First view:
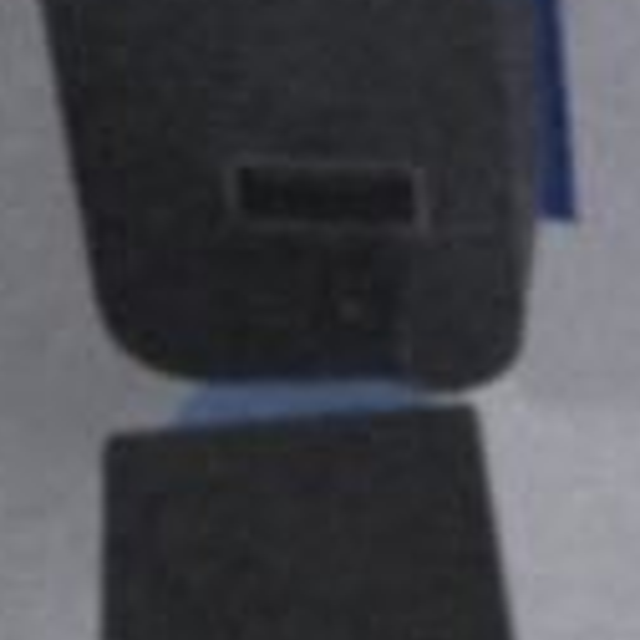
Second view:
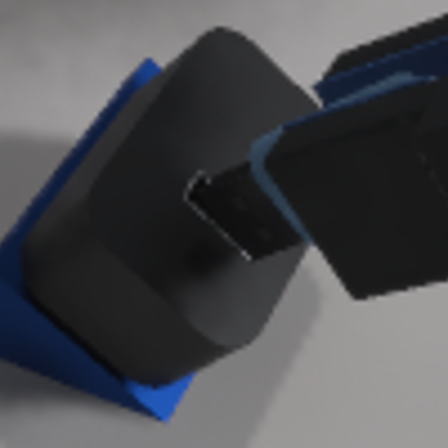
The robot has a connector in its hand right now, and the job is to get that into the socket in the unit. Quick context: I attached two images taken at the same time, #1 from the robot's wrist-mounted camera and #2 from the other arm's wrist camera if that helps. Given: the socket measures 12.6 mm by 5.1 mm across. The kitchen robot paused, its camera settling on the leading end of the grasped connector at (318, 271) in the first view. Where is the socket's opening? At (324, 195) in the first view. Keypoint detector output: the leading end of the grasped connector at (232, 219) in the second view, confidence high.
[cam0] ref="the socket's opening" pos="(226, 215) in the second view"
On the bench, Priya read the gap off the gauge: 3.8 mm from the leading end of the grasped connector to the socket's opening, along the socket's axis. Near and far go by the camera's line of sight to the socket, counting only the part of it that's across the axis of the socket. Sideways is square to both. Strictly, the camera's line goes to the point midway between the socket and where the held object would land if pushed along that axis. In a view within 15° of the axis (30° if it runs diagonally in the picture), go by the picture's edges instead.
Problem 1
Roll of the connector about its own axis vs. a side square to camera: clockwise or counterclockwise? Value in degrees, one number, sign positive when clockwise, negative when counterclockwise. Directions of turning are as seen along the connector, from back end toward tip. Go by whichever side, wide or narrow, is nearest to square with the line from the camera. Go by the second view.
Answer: -24
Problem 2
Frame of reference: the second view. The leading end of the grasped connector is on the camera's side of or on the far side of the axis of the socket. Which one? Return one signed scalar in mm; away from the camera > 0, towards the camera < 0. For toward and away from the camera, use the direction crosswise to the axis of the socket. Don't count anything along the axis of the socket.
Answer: -3.0
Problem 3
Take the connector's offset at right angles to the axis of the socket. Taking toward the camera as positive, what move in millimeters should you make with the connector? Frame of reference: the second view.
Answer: -3.0 mm
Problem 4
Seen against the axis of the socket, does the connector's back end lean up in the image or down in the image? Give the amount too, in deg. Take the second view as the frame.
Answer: 8° down
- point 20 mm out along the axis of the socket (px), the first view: (267, 429)
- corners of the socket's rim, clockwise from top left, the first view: (229, 162), (413, 168), (420, 228), (238, 220)
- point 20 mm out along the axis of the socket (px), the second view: (315, 155)
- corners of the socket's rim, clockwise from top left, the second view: (200, 173), (265, 234), (251, 258), (185, 197)
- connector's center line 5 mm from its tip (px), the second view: (256, 209)
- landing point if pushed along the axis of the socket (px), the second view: (216, 230)
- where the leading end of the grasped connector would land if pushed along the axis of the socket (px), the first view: (327, 230)
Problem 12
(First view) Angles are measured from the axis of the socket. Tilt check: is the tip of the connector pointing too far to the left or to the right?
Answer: left
